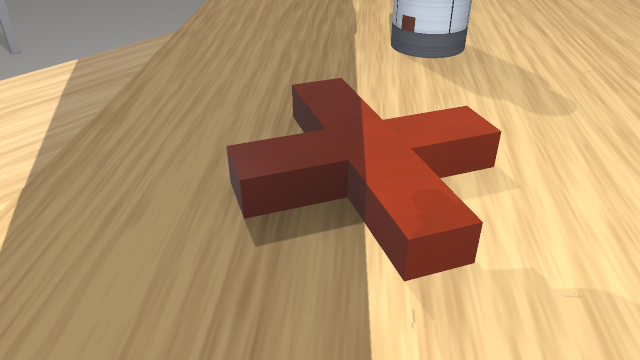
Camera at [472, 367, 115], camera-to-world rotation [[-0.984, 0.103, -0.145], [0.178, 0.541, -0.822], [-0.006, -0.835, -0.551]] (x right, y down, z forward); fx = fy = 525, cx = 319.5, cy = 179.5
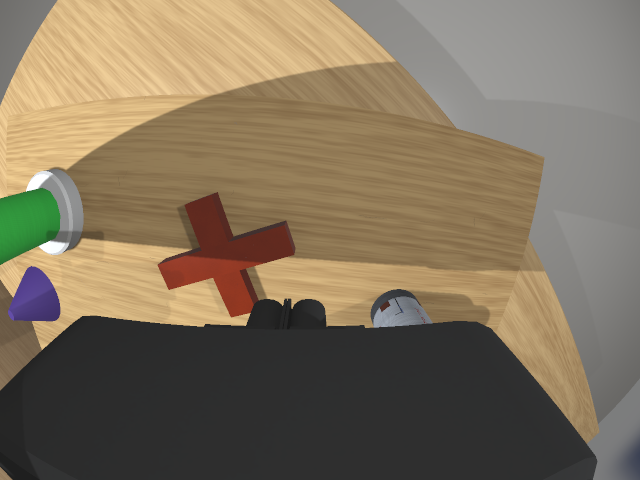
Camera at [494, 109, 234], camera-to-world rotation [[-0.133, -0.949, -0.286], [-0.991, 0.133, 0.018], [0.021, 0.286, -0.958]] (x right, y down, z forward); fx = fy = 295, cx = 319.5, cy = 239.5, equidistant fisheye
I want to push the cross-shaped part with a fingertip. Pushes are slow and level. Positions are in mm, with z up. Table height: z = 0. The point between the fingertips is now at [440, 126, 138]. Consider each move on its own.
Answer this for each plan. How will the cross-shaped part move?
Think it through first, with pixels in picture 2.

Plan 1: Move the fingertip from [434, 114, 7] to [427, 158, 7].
Center of mass: [223, 257]
Path: [318, 231] to [265, 246]
Looking along the push, its line passes 2 mm left of the center of mass.
That leaves almost no lever to turn it.
Answer: It slides along with almost no turn.

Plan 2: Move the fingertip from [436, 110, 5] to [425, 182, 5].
Center of mass: [223, 257]
Path: [322, 226] to [238, 251]
The line of the push goes through the center of mass.
That leaves almost no lever to turn it.
Answer: It slides along with almost no turn.

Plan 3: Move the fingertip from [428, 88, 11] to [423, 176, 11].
Center of mass: [223, 257]
Path: [352, 235] to [244, 255]
Looking along the push, its line passes 2 mm left of the center of mass.
That leaves almost no lever to turn it.
Answer: It slides along with almost no turn.

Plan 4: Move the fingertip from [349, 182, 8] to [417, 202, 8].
Center of mass: [223, 257]
Path: [257, 329] to [217, 265]
Looking along the push, its line passes 8 mm left of the center of mass.
Pushing on the left turns it clockwise.
Answer: It slides, and turns clockwise by about 20° (seen from above).

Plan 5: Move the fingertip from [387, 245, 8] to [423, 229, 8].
Center of mass: [223, 257]
Path: [184, 299] to [188, 262]
Looking along the push, its line passes 31 mm left of the center of mass.
Pushing on the left turns it clockwise.
Answer: It slides, and turns clockwise by about 20° (seen from above).

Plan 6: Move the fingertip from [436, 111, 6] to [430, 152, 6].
Center of mass: [223, 257]
Path: [321, 227] to [272, 241]
The line of the push goes through the center of mass.
That leaves almost no lever to turn it.
Answer: It slides along with almost no turn.
